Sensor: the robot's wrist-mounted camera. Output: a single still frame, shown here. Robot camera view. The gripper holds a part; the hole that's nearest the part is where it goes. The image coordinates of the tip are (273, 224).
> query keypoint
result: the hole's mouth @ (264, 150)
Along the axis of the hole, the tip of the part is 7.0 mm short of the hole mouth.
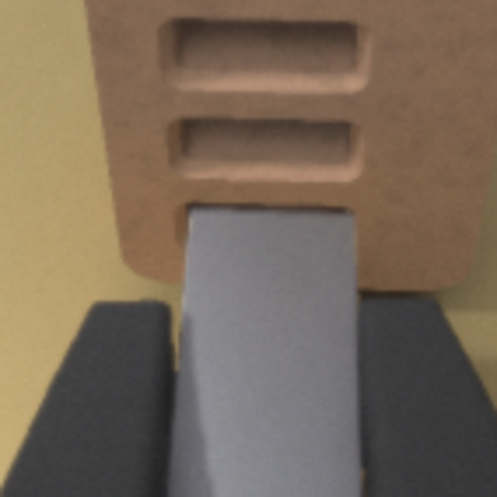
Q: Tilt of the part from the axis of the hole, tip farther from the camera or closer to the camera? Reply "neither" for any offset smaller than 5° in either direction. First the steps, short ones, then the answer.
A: Tip at (273, 224)
20 mm back along its center line: (264, 487)
If it were straight, that would be at (267, 488)
The difference has a component of 1.4 px closer to the camera
At about 5.45 px/mm, that's 1.4 / 5.45 = 0.3 mm
Its back end leans asin(0.3 / 20) = 1° that way, so its tip points farther from the camera
Answer: neither
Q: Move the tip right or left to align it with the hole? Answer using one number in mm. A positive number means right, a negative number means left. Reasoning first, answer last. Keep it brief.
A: Tip at (273, 224), hole at (264, 150)
Gap along the axis ≈ 7.0 mm
Pushed straight in, it lands at (274, 150)
Its miss has a component of 9.7 px right
Scale that way ≈ 10.91 px/mm
Offset = 9.7 / 10.91 = 0.9 mm
Answer: -0.9
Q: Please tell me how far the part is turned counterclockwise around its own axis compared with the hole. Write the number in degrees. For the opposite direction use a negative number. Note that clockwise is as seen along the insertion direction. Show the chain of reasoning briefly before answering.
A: Across its tip, its midline runs from (196, 221) to (349, 227)
Matched to the hole, that would run from (196, 221) to (349, 227)
So it's rolled about 0°
Answer: 0
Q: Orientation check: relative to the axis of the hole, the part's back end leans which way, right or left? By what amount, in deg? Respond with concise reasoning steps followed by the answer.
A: Tip at (273, 224)
20 mm back along its center line: (264, 487)
If it were straight, that would be at (267, 488)
The difference has a component of 2.7 px left
At about 13.62 px/mm, that's 2.7 / 13.62 = 0.2 mm
Its back end leans asin(0.2 / 20) = 1° that way, so its tip points right
Answer: 1° left
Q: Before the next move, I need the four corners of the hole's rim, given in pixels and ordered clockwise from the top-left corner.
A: (177, 124), (352, 128), (348, 175), (181, 171)
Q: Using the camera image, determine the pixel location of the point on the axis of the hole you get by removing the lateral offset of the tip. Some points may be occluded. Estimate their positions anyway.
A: (262, 224)
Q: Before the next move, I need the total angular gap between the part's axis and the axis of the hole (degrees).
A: 1
